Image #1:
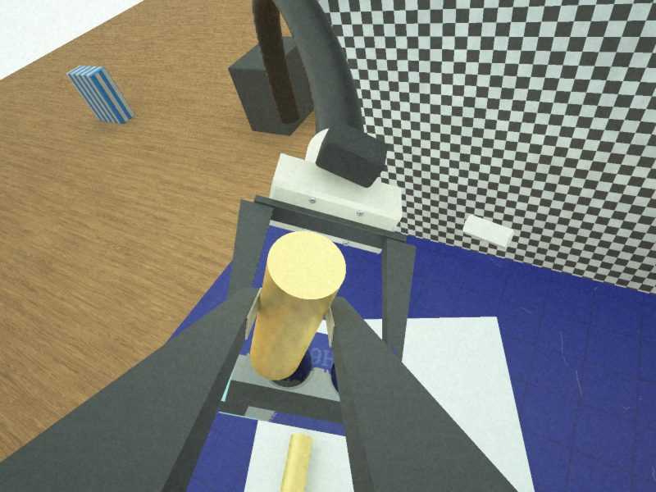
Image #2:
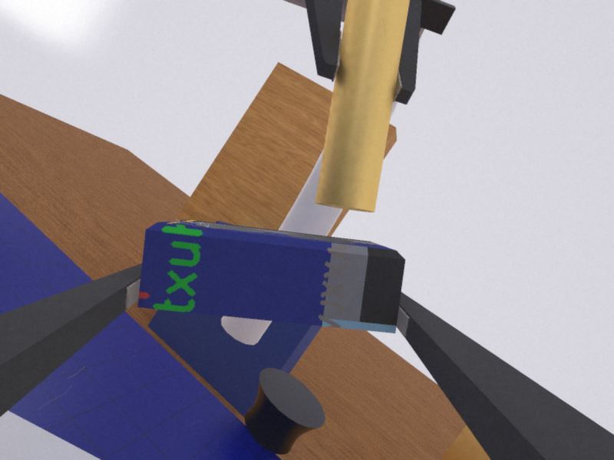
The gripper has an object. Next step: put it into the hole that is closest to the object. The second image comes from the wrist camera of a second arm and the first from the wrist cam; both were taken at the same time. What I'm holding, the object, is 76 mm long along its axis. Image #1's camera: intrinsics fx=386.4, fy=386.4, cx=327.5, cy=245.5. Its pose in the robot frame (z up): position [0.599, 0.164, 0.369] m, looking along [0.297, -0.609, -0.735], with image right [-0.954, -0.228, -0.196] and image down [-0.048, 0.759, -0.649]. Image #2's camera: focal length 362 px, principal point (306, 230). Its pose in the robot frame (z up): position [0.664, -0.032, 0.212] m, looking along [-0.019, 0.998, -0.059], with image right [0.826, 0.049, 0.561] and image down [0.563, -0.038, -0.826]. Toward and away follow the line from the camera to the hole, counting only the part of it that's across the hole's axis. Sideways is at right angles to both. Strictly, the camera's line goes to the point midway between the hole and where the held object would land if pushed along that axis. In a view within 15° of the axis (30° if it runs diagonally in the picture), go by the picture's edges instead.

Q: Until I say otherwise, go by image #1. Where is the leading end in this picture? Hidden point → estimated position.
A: (275, 354)
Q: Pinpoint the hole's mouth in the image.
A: (288, 361)
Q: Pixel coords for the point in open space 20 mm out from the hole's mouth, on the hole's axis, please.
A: (297, 346)
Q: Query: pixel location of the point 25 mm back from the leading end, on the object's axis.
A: (283, 332)
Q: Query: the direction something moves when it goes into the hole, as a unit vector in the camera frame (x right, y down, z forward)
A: [-0.26, 0.56, 0.79]
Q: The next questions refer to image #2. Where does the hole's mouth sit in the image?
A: (320, 238)
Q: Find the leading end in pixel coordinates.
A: (344, 207)
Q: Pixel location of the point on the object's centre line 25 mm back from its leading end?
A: (355, 140)
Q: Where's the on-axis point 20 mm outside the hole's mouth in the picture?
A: (327, 183)
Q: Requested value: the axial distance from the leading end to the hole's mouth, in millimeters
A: 12.1 mm
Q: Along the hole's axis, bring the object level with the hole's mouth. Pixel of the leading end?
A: (340, 240)
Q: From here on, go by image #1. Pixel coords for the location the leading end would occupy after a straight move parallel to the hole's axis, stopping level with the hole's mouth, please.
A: (271, 363)
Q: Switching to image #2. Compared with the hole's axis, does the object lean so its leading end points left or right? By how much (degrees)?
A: left, 2°
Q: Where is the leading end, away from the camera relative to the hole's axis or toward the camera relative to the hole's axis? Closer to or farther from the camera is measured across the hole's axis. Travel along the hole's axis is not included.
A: away
